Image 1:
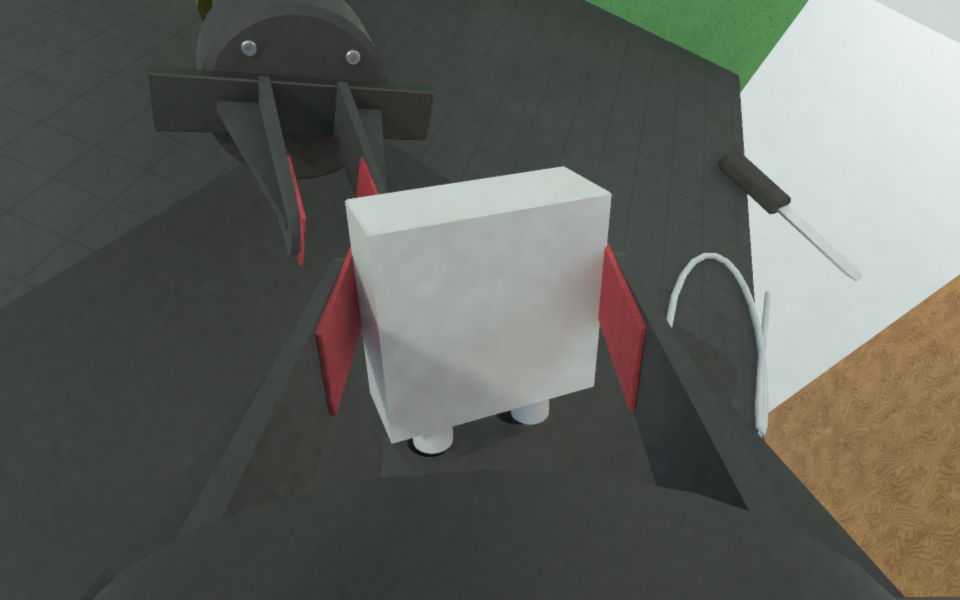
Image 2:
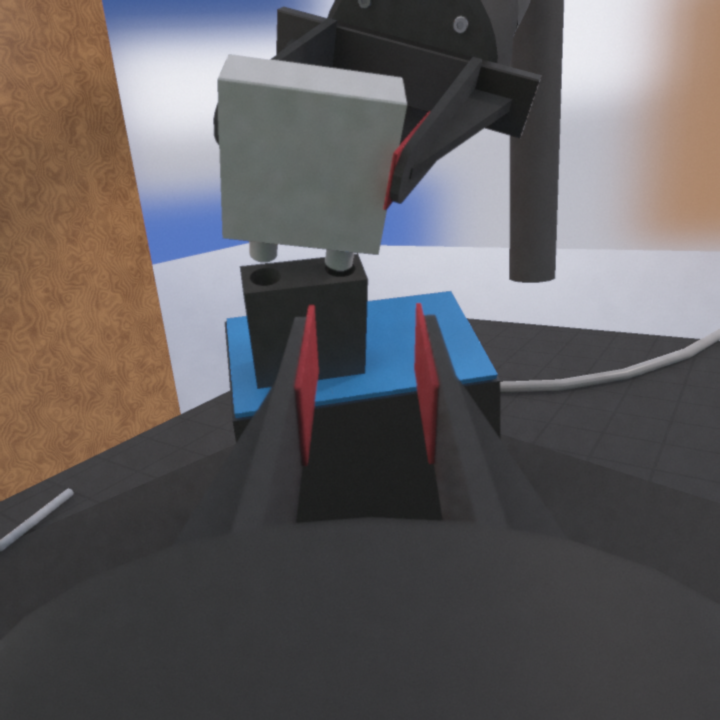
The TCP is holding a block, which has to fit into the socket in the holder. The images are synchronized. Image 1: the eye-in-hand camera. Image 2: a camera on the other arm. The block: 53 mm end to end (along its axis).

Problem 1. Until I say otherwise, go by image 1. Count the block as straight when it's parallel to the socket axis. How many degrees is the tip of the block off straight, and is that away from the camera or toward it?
1.8°, away from the camera

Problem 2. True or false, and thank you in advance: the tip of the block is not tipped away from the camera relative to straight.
False

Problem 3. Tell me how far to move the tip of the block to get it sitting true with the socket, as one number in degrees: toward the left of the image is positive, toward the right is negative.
6.6°

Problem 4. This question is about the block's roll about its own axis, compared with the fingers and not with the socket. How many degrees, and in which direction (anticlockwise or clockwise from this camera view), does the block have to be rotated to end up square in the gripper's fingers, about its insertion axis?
21.9°, clockwise

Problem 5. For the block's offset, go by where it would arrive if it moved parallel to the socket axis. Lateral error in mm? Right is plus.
2.2 mm

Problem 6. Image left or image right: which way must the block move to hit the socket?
Image left

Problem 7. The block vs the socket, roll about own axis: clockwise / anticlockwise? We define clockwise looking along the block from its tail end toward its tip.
Clockwise

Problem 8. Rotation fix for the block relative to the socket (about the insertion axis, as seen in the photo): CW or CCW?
CCW

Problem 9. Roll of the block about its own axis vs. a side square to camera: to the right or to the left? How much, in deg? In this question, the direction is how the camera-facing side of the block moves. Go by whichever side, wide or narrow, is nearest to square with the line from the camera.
Right, 22.0°

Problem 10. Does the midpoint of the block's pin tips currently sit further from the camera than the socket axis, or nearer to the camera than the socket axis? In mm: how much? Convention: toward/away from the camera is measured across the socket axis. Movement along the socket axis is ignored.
Nearer, 2.8 mm
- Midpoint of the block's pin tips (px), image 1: (482, 427)
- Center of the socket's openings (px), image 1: (472, 426)
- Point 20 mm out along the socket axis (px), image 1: (481, 351)
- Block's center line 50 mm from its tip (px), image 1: (478, 211)
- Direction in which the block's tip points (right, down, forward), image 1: [0.02, 0.87, 0.49]
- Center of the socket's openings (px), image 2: (303, 272)
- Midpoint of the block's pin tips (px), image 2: (301, 259)
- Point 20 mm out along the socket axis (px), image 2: (299, 212)
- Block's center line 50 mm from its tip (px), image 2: (314, 90)
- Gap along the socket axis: 2.3 mm
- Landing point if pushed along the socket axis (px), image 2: (301, 265)
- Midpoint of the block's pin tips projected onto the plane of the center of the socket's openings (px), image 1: (481, 435)
